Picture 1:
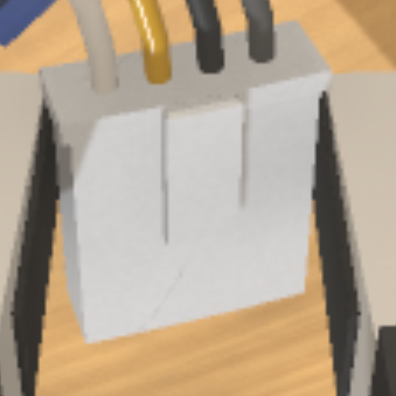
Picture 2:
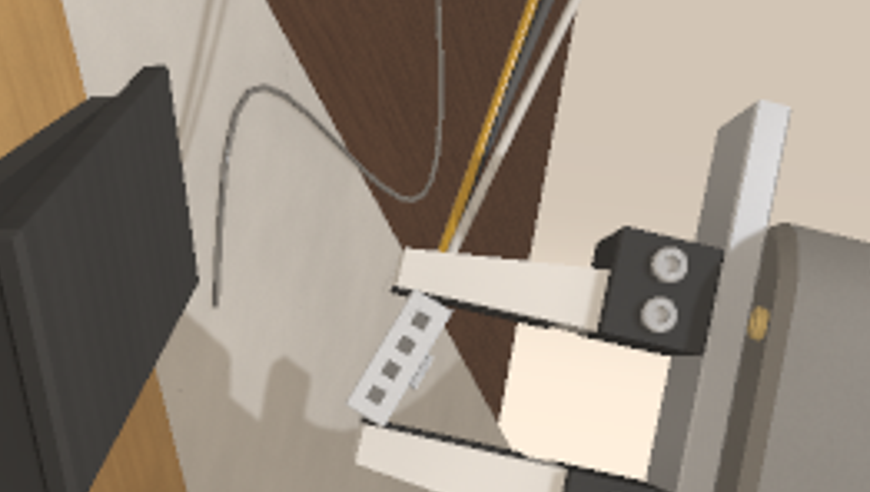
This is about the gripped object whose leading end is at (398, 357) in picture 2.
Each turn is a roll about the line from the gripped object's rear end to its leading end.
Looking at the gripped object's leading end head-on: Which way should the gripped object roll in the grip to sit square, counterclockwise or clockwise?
counterclockwise
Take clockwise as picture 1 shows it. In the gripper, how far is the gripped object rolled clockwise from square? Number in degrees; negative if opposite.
-18
